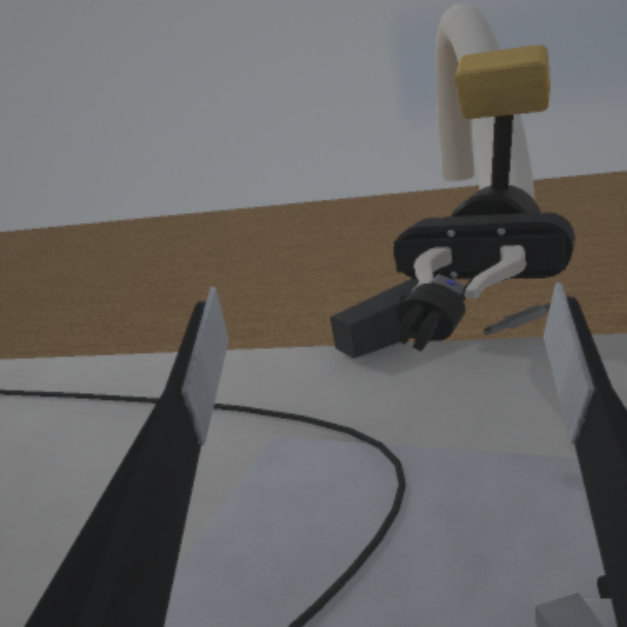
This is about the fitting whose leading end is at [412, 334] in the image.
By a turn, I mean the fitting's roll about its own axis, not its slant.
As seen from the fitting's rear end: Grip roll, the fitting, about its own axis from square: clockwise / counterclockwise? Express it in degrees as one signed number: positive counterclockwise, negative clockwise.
24
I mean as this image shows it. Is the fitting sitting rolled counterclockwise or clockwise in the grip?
Clockwise
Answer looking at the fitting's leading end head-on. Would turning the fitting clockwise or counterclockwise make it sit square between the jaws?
Counterclockwise
